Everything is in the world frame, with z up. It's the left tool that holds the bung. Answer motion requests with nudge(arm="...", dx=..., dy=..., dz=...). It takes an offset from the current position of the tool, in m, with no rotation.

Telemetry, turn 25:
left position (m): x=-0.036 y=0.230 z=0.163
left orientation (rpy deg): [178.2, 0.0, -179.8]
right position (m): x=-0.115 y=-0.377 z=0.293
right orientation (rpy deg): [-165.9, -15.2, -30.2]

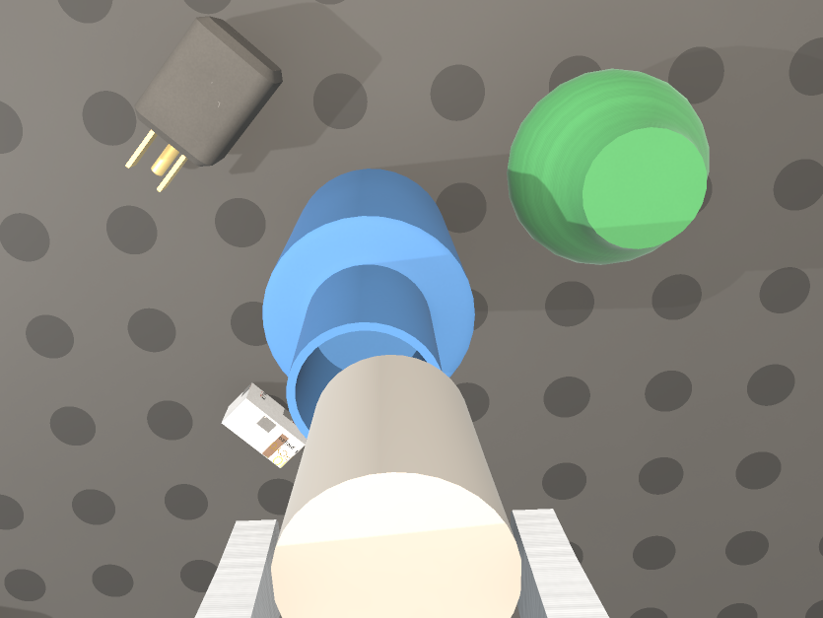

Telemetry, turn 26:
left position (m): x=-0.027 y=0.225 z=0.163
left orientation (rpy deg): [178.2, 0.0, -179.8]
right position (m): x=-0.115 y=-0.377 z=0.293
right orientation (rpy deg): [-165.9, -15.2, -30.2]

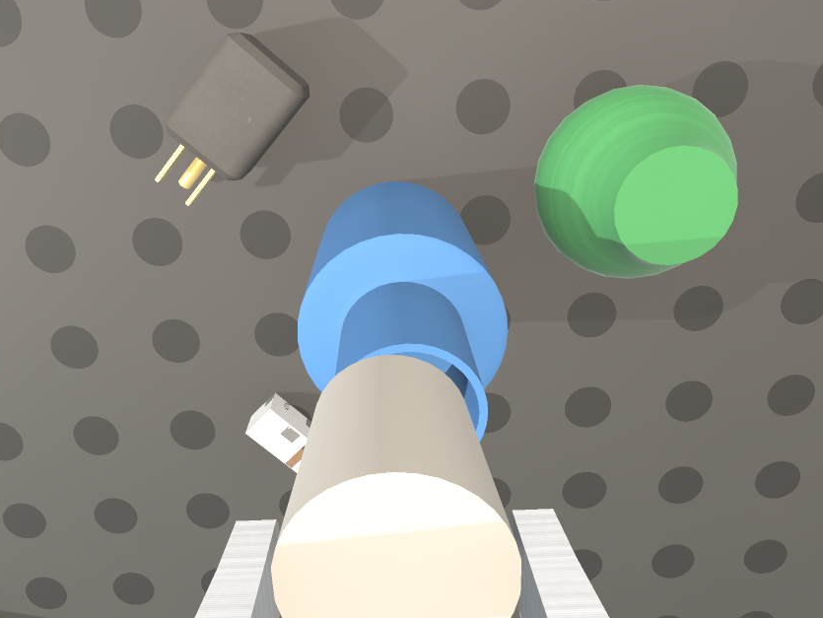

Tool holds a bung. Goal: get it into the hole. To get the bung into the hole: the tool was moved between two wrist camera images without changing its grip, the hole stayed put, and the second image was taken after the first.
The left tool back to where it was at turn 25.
nudge(arm="left", dx=-0.009, dy=0.005, dz=0.000)
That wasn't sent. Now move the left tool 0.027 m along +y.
nudge(arm="left", dx=0.000, dy=0.027, dz=0.000)
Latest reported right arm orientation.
[-165.9, -15.2, -30.2]
